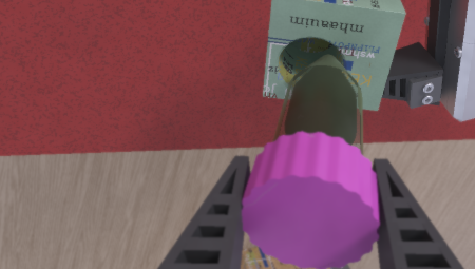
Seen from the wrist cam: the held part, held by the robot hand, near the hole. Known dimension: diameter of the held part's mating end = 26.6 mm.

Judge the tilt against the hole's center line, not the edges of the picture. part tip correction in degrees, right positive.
-5
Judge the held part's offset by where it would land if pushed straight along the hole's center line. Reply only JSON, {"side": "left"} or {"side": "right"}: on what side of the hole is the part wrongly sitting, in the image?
{"side": "right"}
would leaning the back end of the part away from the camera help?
yes
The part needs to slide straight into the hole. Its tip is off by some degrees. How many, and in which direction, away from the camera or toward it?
2 degrees, away from the camera.
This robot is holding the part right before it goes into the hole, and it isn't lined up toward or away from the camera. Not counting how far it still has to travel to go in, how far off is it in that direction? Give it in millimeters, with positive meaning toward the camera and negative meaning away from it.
+4 mm
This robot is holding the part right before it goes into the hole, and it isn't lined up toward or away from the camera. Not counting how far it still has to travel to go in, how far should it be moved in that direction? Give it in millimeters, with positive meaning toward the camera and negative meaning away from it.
-4 mm
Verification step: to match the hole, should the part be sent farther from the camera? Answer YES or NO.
YES
